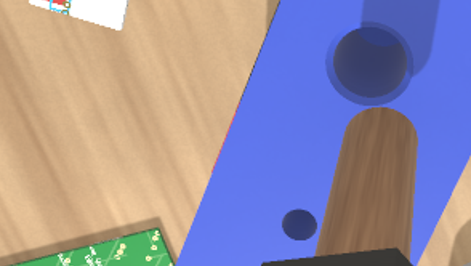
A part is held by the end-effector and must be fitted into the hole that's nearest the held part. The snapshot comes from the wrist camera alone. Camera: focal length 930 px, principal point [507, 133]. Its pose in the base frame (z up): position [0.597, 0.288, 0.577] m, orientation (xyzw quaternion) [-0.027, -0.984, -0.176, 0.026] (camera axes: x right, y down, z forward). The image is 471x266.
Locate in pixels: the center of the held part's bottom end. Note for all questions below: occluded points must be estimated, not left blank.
[381, 136]
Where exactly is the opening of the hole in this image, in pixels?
[369, 64]
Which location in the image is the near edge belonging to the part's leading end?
[387, 113]
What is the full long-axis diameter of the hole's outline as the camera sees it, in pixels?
75
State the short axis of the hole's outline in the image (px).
70
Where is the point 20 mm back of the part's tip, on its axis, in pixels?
[372, 196]
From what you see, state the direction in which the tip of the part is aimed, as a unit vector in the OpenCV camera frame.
[-0.06, -0.41, 0.91]
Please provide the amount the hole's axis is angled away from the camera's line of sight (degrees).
17
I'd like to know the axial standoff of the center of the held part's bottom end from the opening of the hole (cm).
0.7
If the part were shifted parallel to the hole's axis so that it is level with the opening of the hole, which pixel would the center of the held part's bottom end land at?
[384, 121]
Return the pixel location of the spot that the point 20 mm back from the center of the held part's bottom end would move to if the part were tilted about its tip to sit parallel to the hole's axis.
[372, 187]
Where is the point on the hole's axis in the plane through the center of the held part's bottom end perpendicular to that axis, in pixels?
[366, 76]
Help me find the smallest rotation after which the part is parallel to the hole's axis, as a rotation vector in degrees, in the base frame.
[4, 0, 0]
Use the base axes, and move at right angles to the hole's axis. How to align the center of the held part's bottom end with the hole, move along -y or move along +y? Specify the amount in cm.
1.0 cm -y
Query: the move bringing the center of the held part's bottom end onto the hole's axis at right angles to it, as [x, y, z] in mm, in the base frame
[1.5, -9.9, 0.0]
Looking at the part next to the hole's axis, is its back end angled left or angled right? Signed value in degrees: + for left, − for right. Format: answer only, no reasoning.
-1
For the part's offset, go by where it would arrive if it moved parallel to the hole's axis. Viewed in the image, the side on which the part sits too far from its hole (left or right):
Right
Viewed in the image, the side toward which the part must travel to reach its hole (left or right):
Left
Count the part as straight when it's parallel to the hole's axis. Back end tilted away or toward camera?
away
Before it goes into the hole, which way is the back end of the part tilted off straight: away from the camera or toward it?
The back end is tilted 4° away from the camera.
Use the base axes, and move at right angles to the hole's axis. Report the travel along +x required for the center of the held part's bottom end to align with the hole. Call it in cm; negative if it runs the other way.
0.1
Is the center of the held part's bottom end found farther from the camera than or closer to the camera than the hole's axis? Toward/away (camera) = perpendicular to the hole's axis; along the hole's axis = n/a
farther
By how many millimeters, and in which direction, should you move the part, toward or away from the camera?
9 mm toward the camera
